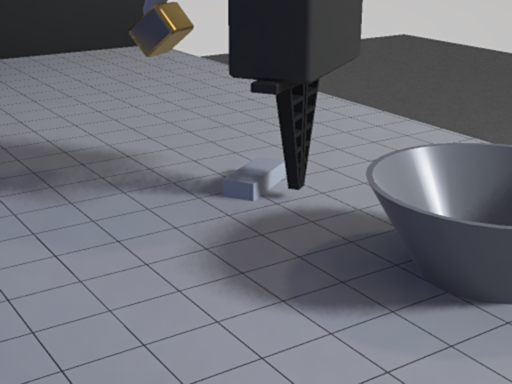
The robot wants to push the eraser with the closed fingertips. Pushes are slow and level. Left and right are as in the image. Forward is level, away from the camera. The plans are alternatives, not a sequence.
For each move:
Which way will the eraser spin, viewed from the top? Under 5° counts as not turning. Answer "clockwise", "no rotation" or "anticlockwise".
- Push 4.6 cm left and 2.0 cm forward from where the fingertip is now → clockwise
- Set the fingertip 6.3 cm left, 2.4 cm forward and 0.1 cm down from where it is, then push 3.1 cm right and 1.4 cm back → anticlockwise
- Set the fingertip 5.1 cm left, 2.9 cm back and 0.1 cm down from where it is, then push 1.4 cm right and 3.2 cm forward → no rotation
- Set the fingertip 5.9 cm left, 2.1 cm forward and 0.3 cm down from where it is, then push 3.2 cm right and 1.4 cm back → anticlockwise
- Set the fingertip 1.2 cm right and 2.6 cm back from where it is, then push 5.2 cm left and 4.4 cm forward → clockwise
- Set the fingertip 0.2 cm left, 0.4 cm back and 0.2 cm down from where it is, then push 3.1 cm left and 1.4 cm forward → clockwise
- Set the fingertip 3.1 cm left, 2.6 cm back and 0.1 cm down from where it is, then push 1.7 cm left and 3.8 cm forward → clockwise
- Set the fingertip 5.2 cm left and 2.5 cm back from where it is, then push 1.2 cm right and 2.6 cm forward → no rotation
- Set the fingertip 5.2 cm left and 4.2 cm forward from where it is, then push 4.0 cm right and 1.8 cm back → clockwise
